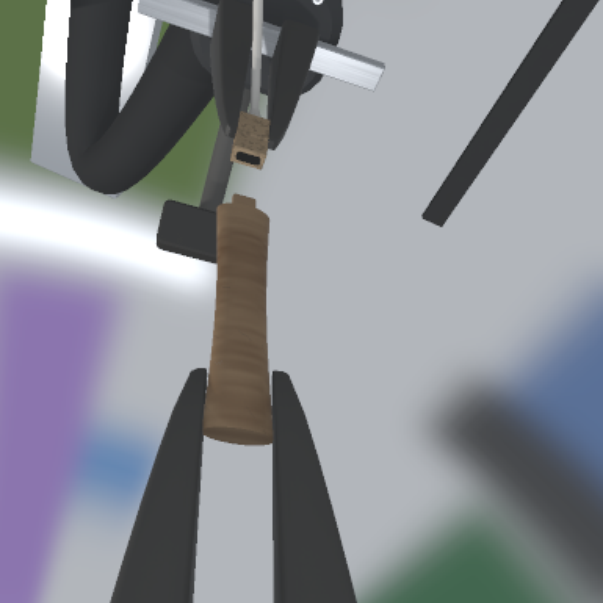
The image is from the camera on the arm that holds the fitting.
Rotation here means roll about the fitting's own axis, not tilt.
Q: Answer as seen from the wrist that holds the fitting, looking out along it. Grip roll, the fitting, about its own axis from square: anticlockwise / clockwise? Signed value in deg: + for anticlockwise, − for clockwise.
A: -15.8
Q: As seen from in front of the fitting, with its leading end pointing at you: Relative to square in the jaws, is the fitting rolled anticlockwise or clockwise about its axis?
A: anticlockwise
